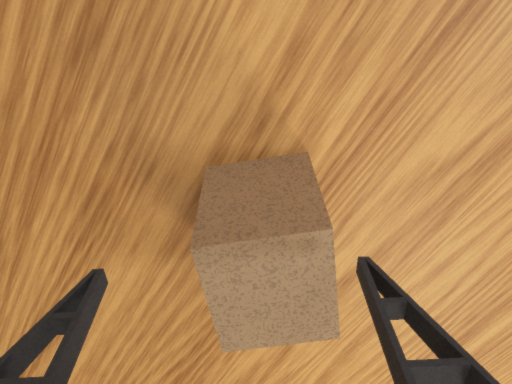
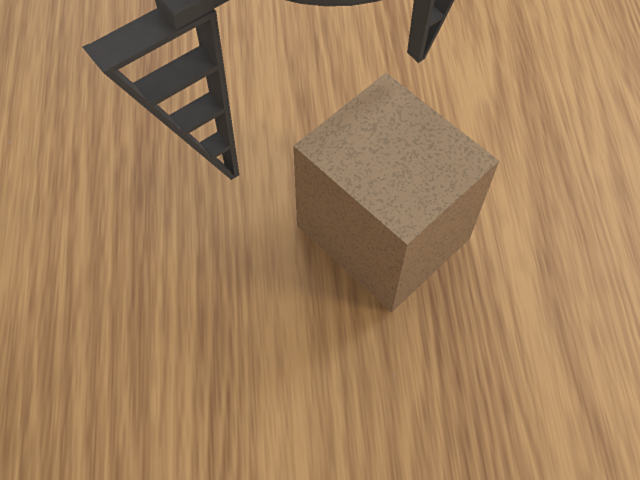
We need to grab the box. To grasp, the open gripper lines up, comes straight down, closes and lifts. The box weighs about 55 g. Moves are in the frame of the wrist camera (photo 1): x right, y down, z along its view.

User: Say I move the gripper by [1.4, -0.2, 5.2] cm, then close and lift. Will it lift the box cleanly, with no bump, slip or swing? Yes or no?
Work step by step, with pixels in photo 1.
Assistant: Open fingertips: [177, 248] and [358, 240]
Their height above the table: 3.3 cm
Way in: clear.
The fingers overlap it by 3.4 cm from their tips.
Width at the pads: 5.4 cm
Once gripped, the pads press on it about 5° from head-on.
Weight: about 55 g
Center of mass: [267, 246], 0.5 cm horizontally from the middle of where it's gripped
The pads can hold that.
Answer: Yes

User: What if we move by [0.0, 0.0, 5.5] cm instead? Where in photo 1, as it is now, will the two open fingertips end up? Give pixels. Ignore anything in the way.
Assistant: [149, 251] and [327, 243]

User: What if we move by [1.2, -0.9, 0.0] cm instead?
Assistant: [139, 251] and [390, 240]

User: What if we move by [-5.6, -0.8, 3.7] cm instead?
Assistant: [12, 240] and [208, 231]
